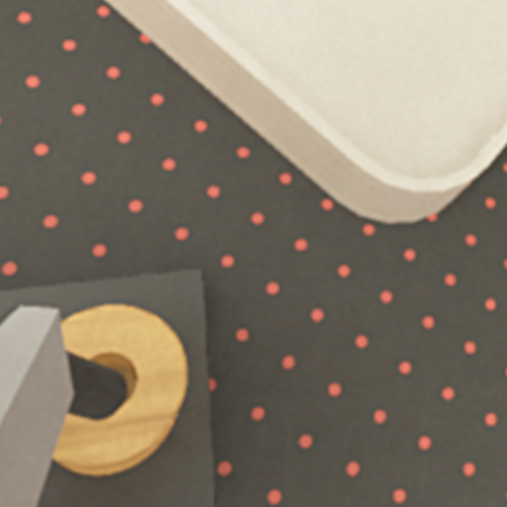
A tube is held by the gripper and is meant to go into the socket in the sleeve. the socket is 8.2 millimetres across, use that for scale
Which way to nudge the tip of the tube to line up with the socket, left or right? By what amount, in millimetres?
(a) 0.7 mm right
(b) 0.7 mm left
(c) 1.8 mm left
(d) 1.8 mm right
b
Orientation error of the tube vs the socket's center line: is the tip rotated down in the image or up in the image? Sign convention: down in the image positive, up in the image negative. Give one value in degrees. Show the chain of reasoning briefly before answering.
Tip at (102, 394)
10 mm back along its center line: (65, 382)
If it were straight, that would be at (99, 384)
The difference has a component of 1.0 px up in the image
At about 9.66 px/mm, that's 1.0 / 9.66 = 0.1 mm
Its rear end leans asin(0.1 / 10) = 1° that way, so its tip points down in the image
Answer: 1
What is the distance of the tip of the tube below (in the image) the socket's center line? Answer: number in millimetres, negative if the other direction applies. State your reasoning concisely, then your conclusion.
Tip at (102, 394), socket at (105, 382)
Gap along the axis ≈ 15.0 mm
Pushed straight in, it lands at (105, 407)
Its miss has a component of 25.4 px down in the image
Scale that way ≈ 7.87 px/mm
Offset = 25.4 / 7.87 = 3.2 mm
Answer: 3.2
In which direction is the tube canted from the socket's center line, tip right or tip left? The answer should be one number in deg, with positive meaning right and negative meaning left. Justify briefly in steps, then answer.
Tip at (102, 394)
10 mm back along its center line: (65, 382)
If it were straight, that would be at (99, 384)
The difference has a component of 34.7 px left
At about 9.8 px/mm, that's 34.7 / 9.8 = 3.5 mm
Its rear end leans asin(3.5 / 10) = 20° that way, so its tip points right
Answer: 20
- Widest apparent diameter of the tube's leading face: 57 px
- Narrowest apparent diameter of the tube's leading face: 45 px
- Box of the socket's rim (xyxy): [72, 351, 137, 414]
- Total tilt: 21°
